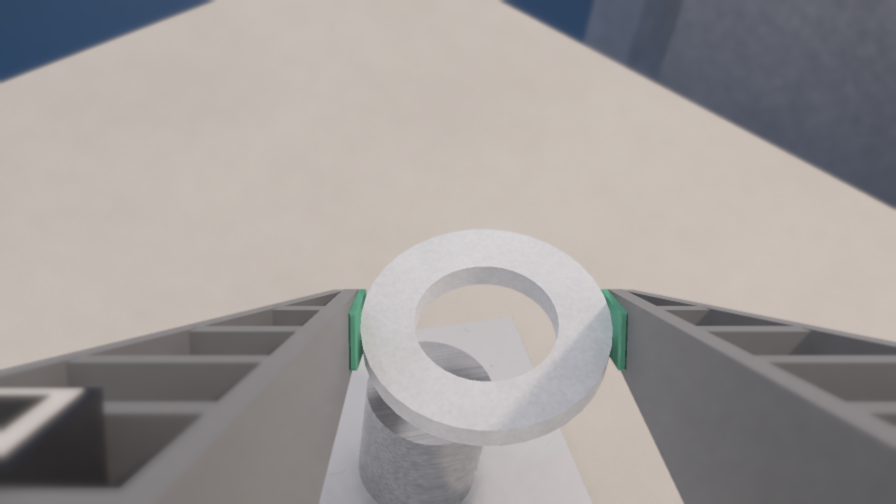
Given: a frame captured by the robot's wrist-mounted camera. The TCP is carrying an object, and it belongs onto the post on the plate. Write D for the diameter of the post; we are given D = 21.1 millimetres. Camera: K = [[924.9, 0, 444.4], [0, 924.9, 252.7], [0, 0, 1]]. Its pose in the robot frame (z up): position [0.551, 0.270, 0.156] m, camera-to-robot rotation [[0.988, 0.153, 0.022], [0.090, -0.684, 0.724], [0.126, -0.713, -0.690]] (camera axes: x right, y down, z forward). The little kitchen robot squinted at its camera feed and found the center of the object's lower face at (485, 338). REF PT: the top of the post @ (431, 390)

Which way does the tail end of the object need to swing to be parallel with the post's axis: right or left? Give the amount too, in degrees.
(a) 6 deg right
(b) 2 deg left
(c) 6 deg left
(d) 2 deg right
a
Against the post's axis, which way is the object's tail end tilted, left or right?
Left
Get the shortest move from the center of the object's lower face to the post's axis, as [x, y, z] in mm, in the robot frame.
[-6.7, 0.0, 0.0]
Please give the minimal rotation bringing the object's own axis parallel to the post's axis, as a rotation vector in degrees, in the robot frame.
[-5, 7, 0]
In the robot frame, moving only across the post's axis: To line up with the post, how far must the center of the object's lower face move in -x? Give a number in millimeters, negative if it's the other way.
6.7
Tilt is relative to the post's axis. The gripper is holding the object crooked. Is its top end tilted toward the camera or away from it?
toward
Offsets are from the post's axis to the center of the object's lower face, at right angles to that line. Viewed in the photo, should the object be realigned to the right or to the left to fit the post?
Left
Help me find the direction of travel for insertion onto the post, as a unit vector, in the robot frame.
[0.00, 0.00, -1.00]
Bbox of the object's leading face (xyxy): [363, 248, 608, 446]
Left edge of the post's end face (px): (368, 376)
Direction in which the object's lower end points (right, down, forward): [0.00, 0.67, 0.75]
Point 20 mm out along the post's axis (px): (446, 308)
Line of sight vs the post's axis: 38 deg
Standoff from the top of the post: 14.7 mm
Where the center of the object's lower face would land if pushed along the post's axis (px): (471, 396)
